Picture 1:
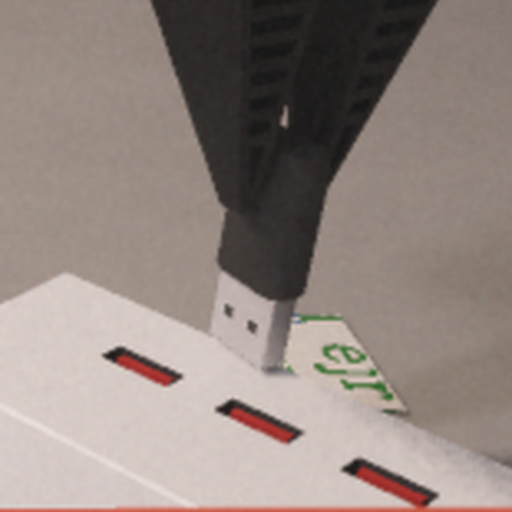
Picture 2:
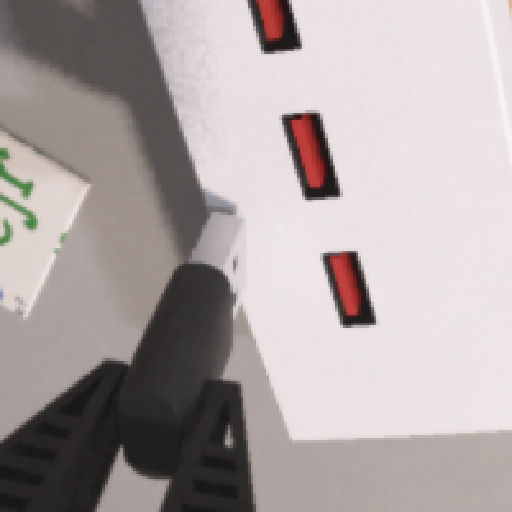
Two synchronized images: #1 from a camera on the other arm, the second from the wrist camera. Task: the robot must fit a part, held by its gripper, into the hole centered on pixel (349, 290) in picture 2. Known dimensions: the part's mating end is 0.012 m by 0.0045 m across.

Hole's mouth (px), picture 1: (142,366)
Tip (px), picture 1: (245,348)
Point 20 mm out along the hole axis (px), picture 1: (158,247)
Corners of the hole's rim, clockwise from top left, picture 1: (99,356), (119,345), (186,376), (166,388)
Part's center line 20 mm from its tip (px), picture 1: (269,230)
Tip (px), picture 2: (228,251)
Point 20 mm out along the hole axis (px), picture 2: (322,397)
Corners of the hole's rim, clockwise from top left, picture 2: (319,253), (357,250), (378,325), (341,327)
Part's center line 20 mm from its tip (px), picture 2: (185,352)
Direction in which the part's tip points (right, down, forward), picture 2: [0.13, -0.49, 0.86]
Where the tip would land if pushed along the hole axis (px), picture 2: (231,245)
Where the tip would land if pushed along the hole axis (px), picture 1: (244,356)
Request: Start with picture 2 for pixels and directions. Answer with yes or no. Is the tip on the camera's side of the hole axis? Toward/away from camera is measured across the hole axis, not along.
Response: Yes
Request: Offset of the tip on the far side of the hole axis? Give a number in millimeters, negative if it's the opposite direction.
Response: -1.0
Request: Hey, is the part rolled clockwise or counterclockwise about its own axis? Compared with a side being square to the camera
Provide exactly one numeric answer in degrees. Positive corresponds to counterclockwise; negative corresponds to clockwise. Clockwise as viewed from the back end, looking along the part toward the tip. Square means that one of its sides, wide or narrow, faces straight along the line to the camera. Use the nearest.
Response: 19
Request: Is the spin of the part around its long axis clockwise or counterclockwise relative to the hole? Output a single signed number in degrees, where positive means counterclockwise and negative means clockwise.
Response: -16
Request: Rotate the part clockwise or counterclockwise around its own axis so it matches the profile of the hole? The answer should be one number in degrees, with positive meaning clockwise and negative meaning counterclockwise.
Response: -16
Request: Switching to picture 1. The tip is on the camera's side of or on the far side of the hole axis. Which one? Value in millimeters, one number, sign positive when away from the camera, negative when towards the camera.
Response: 7.2
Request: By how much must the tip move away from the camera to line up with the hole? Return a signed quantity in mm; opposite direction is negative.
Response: -7.2
